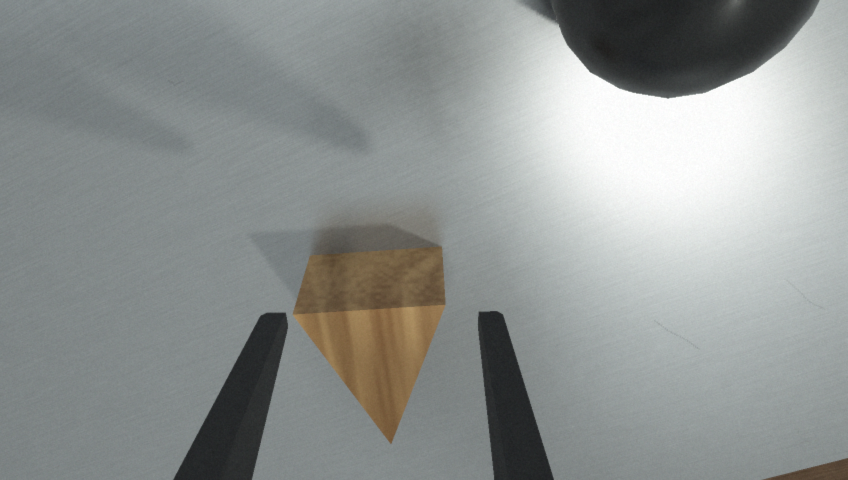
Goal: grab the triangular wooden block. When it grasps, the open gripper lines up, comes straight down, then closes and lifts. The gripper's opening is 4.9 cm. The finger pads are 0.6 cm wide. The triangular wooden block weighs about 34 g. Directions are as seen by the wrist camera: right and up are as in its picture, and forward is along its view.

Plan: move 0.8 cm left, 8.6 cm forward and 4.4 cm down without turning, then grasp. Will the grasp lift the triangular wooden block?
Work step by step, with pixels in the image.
Open fingertips: [318, 397] and [437, 396]
Their height above the table: 1.4 cm
Way in: clear.
The fingers overlap it by 2.0 cm from their tips.
Width at the pads: 0.5 cm
Once gripped, the pads press on it about 20° from head-on.
Weight: about 34 g
Center of mass: [380, 326], 4.0 cm horizontally from the middle of where it's gripped
The pads can hold that.
Answer: Yes.
